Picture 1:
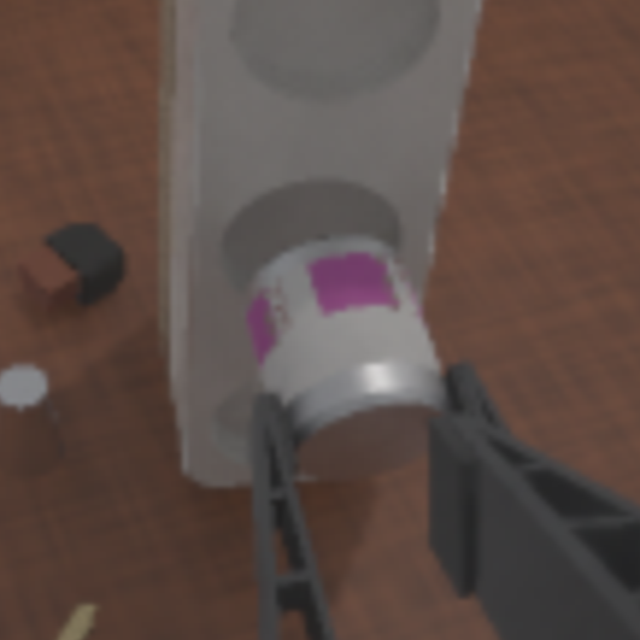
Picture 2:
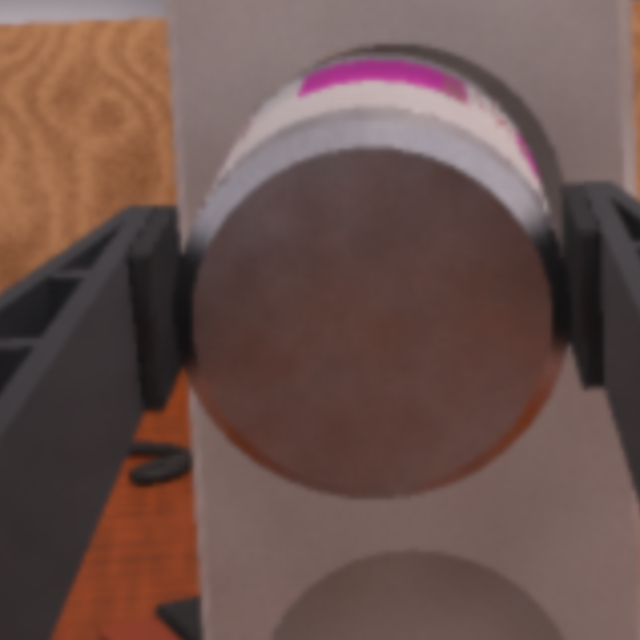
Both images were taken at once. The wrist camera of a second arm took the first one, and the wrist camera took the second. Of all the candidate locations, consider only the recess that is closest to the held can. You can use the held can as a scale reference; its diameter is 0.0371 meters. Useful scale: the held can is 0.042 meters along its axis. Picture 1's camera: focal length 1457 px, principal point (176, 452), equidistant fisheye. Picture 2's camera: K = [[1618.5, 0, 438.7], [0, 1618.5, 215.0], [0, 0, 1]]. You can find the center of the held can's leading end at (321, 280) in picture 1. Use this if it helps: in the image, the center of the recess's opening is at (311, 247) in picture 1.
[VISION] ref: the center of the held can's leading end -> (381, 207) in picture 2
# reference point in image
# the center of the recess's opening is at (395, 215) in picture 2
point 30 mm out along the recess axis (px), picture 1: (333, 345)
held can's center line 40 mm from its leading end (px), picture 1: (368, 435)
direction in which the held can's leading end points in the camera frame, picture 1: [-0.20, -0.87, 0.45]
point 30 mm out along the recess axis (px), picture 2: (358, 243)
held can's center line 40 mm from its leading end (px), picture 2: (372, 315)
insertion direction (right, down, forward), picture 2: [0.11, -0.10, 0.99]
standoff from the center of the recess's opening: 13 mm
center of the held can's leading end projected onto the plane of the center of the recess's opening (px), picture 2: (395, 198)
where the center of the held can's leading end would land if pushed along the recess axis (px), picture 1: (312, 241)
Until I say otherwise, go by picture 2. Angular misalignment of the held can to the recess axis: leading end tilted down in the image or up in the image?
up
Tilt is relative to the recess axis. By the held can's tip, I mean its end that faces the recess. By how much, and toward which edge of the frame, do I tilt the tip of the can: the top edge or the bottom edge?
9° toward the bottom edge
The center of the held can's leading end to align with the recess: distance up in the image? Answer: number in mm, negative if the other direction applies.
-2
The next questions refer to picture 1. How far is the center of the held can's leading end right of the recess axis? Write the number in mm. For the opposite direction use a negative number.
1
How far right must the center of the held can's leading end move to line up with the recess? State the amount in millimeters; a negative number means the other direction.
-1
